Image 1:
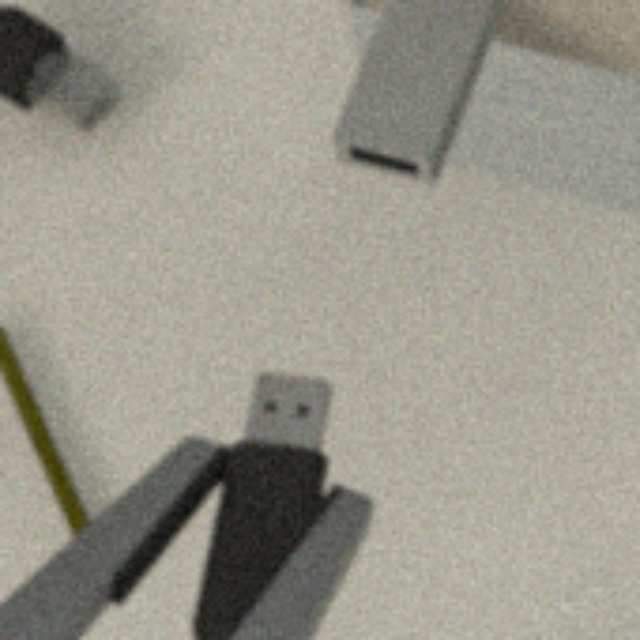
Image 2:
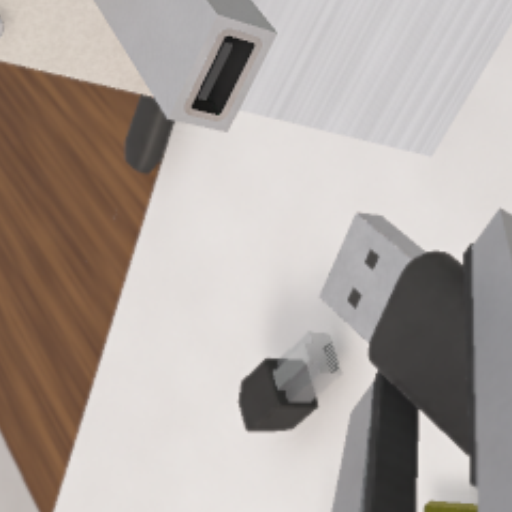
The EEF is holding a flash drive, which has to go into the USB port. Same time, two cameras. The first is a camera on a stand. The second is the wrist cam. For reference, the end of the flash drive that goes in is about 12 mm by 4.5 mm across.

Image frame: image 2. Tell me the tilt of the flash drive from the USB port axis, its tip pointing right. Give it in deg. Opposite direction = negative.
-10
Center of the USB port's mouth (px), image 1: (384, 160)
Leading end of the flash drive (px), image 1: (295, 380)
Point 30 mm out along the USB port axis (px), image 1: (322, 315)
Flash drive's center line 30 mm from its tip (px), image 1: (257, 561)
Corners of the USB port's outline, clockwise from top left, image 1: (347, 144), (418, 162), (420, 176), (350, 158)
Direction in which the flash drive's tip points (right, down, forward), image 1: [0.10, -0.87, 0.49]
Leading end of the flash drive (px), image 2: (349, 255)
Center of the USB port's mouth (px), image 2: (222, 76)
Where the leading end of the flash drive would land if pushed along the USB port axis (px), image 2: (222, 76)
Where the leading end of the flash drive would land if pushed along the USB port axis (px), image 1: (383, 160)

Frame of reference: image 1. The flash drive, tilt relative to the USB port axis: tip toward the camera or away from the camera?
Toward
